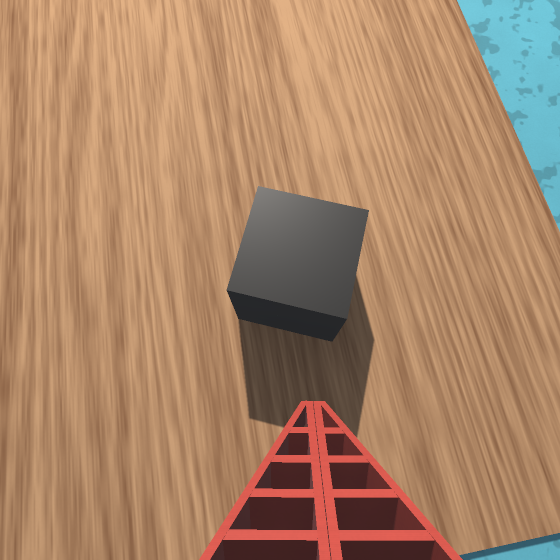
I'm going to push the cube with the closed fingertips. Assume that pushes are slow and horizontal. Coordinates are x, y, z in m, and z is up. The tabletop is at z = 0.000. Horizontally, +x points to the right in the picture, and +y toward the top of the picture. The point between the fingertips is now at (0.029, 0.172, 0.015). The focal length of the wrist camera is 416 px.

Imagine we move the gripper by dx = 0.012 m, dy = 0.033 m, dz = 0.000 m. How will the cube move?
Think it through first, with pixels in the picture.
The push goes from (312, 410) to (343, 315).
In the picture, it goes mostly up.
The center of mass is at (297, 269).
The push's line passes right of the center of mass.
Pushing up, right of the center of mass, turns it counterclockwise.
Answer: It slides, and turns counterclockwise by about 15° (seen from above).

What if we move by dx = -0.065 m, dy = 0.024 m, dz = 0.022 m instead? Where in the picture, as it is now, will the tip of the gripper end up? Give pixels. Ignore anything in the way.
(102, 325)

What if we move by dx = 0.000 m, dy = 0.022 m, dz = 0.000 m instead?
(311, 345)

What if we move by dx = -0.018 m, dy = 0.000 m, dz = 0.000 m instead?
(258, 410)
